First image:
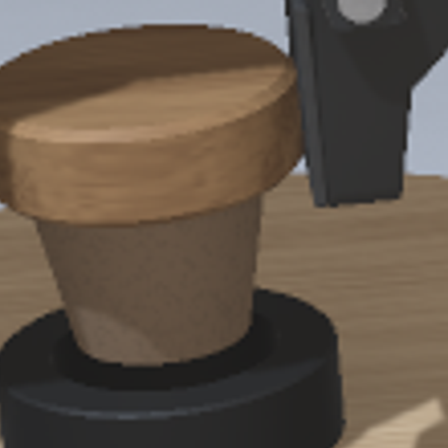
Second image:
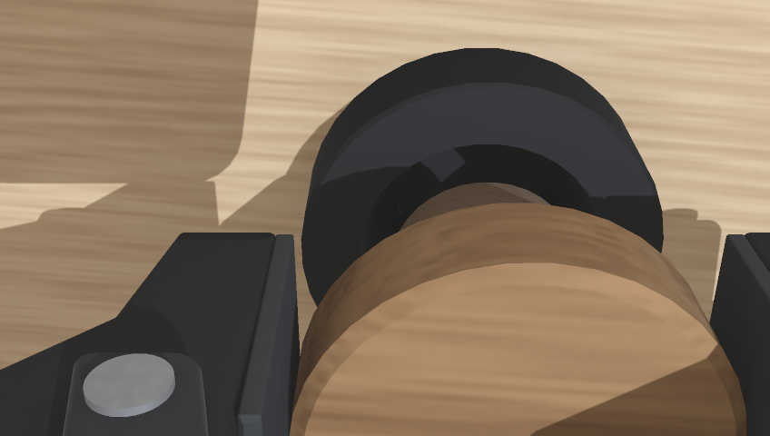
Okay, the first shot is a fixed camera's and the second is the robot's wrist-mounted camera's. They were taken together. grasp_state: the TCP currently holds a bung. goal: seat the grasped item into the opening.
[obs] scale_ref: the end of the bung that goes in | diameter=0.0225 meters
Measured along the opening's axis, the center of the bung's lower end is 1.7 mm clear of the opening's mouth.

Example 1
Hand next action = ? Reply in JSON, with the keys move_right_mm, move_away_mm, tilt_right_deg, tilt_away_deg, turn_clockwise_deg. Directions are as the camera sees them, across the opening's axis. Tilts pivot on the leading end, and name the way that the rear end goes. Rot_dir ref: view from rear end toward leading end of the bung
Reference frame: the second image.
{"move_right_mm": 0.1, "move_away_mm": -0.1, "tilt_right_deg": -1, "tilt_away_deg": 0, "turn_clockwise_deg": 0}
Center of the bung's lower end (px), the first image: (163, 330)
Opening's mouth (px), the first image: (164, 346)
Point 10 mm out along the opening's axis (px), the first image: (154, 252)
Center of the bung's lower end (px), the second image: (482, 265)
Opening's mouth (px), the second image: (481, 254)
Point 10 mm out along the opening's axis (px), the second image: (490, 314)
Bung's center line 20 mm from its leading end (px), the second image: (506, 403)
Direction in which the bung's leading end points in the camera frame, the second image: [0.00, -0.47, 0.88]
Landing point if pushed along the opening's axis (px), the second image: (481, 255)
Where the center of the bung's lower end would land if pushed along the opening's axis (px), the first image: (165, 346)

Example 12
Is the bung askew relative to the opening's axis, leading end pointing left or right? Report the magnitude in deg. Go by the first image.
Right, 1 degree
